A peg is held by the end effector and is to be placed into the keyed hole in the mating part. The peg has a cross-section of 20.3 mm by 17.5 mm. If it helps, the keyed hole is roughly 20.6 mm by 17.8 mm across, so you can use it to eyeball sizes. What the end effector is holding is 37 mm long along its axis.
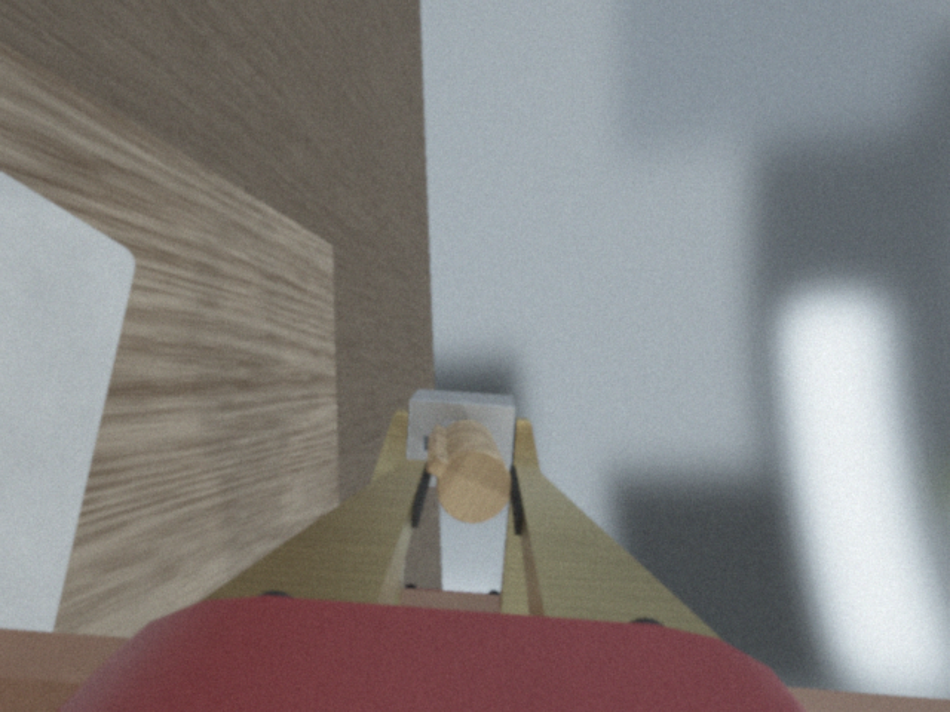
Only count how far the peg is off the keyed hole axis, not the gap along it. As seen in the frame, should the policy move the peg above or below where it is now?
Below

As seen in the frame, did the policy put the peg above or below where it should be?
Above

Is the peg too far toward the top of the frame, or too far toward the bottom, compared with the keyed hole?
Too far toward the top

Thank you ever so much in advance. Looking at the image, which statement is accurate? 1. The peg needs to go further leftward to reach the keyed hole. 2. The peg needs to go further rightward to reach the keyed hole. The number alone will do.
1

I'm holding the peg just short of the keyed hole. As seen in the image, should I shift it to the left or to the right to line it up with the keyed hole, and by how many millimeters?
To the left, 2 mm

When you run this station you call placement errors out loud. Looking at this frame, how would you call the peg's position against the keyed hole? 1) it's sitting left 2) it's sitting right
2

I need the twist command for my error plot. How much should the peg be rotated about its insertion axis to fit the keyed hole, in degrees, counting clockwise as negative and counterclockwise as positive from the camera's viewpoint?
26.4°

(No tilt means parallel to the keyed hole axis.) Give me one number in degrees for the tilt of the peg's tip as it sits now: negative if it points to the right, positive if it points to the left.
+4.7°
